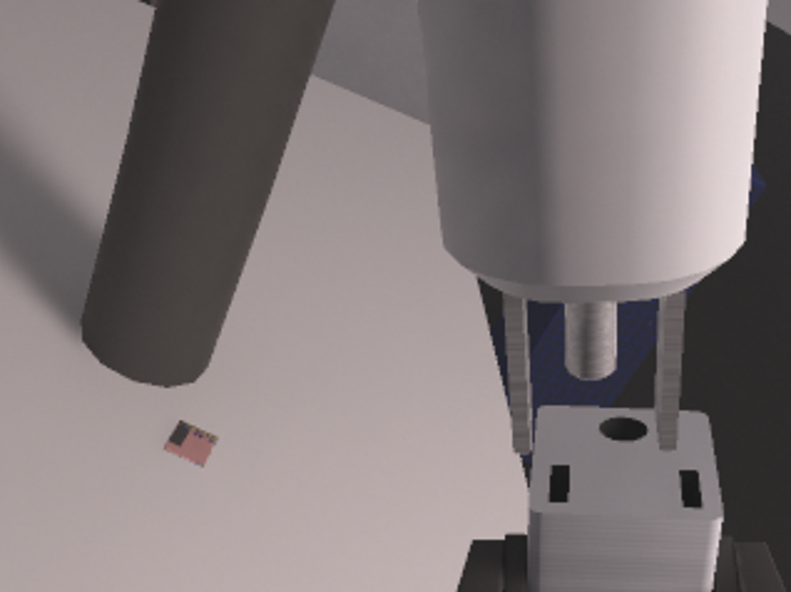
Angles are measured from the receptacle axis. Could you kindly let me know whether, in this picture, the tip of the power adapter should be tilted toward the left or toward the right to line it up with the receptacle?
The tip should be tilted toward the left.
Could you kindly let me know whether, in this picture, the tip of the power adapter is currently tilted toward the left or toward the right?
The tip is tilted toward the right.
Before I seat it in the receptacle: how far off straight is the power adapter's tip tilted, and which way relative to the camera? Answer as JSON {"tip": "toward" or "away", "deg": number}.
{"tip": "away", "deg": 4.1}
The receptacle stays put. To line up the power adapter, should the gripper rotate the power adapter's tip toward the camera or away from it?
Rotate the tip 4.1° toward the camera.
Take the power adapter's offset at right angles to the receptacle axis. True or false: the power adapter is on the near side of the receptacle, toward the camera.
True
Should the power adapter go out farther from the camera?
Yes
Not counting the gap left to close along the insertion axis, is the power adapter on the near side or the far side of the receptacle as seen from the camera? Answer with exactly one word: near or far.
near
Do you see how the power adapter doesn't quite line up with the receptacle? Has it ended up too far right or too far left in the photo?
It's ended up too far left.
